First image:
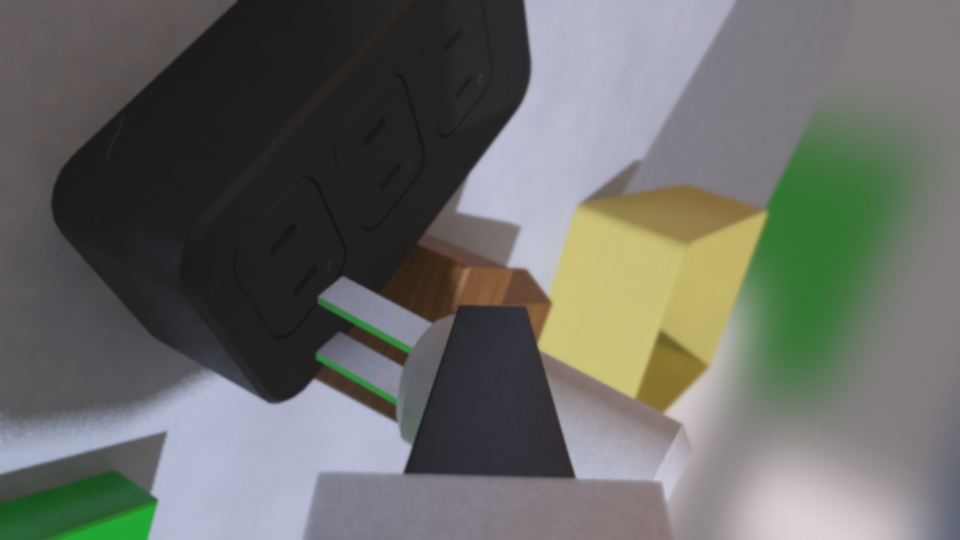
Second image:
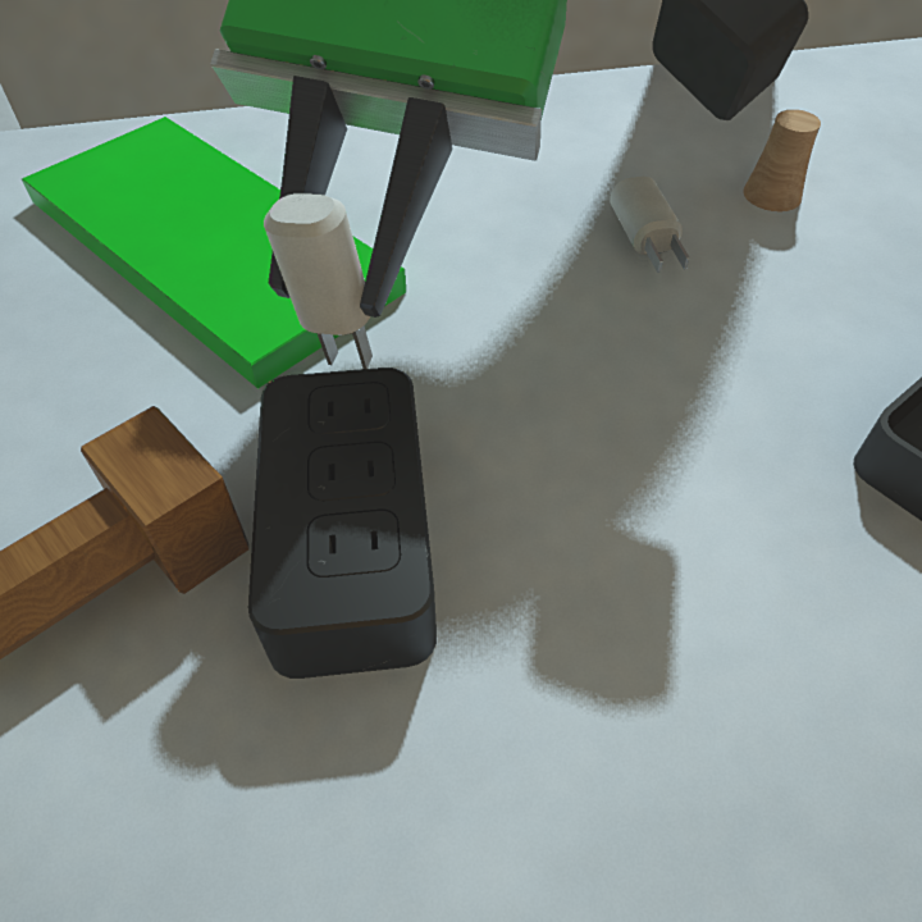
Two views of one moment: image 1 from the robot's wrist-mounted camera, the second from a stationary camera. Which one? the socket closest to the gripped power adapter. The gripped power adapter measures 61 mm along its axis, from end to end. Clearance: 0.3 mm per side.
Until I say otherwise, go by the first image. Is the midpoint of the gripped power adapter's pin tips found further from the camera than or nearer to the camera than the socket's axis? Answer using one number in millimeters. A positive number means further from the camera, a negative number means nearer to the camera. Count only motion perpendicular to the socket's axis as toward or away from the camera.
-5.1

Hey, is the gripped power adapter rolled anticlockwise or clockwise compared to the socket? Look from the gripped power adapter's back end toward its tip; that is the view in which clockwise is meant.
Clockwise

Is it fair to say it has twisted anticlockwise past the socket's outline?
No

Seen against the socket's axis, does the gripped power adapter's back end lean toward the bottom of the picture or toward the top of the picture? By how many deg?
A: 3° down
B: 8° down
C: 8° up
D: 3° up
A

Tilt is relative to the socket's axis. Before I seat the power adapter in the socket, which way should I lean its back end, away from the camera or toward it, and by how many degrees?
Toward the camera, by 6 degrees.

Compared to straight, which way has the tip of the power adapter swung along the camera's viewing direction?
Toward the camera

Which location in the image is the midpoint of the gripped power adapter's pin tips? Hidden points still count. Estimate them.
(327, 317)

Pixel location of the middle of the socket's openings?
(294, 260)

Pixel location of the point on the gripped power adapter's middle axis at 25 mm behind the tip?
(455, 387)

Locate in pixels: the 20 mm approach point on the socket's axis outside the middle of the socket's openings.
(383, 302)

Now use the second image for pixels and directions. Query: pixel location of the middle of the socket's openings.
(349, 407)

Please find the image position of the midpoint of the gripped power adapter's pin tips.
(350, 361)

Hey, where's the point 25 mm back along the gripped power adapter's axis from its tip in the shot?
(332, 305)

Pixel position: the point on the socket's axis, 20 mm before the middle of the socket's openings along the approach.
(342, 366)

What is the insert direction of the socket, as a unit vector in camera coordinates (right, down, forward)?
[0.00, 0.62, 0.79]

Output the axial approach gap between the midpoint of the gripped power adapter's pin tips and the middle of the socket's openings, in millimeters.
14.5

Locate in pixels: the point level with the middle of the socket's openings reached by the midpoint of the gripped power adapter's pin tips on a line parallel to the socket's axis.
(355, 390)

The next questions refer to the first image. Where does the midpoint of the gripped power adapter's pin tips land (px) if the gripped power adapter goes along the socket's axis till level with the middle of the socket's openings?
(262, 285)

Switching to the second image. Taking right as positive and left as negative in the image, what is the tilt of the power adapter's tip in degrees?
7°

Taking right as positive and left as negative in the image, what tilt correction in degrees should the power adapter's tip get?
-7°

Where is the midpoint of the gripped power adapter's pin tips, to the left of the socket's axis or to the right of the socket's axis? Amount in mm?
3.1 mm right

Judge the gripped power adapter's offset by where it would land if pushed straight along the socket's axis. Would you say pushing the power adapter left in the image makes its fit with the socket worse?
No
